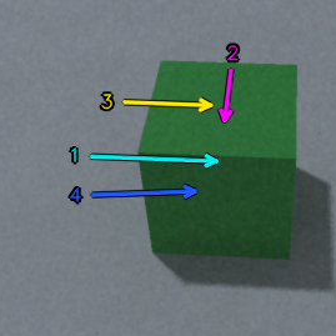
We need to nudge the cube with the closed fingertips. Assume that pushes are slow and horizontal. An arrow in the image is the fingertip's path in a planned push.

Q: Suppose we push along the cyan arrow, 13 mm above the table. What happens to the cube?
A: It slides, and turns clockwise by about 30° (seen from above).
